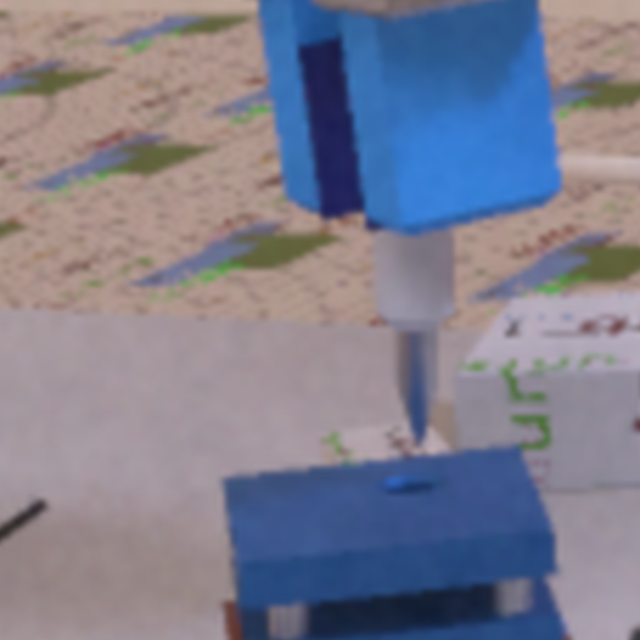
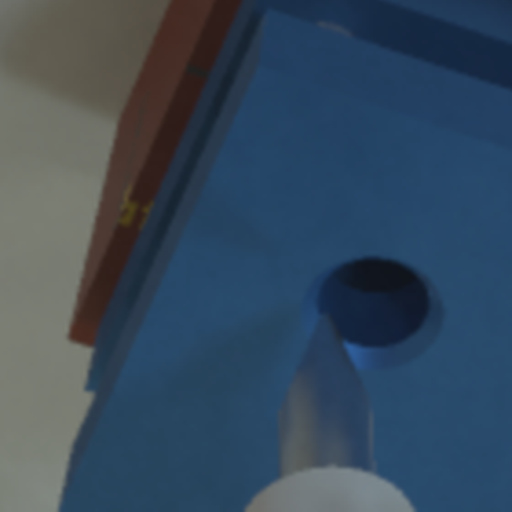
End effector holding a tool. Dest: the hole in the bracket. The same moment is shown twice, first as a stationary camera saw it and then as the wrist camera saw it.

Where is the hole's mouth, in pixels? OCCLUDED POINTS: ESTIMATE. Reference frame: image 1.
(411, 483)

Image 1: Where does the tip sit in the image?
(419, 446)

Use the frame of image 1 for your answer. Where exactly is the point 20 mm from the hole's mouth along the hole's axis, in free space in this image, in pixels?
(395, 328)

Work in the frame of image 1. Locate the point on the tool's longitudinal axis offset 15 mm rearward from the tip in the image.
(415, 331)

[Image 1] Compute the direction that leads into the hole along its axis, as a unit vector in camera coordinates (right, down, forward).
[0.07, 0.92, 0.38]

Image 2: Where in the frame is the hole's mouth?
(372, 313)

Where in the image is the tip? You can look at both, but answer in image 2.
(325, 318)

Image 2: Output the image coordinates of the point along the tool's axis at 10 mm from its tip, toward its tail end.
(326, 436)

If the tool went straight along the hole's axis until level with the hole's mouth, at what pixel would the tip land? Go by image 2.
(329, 276)

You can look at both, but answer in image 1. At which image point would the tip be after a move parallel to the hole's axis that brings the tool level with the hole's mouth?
(422, 475)

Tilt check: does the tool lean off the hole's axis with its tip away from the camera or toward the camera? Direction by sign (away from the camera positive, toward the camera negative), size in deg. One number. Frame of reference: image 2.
3

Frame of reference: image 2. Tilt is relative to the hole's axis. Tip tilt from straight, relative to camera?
3° away from the camera.

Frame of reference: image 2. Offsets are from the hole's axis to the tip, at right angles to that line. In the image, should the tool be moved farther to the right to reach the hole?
Yes

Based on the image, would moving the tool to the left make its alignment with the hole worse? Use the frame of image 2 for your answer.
Yes

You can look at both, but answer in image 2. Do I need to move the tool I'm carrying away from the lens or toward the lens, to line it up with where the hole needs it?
I need to move it away from the lens.

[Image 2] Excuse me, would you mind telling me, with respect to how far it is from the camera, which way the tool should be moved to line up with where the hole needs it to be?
Farther from the camera

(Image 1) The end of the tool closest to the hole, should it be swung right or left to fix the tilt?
It should be swung right.

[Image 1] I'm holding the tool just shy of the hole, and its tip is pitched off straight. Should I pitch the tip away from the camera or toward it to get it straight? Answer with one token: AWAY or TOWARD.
TOWARD

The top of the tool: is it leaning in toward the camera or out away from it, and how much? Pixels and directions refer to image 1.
In toward the camera, 3 degrees
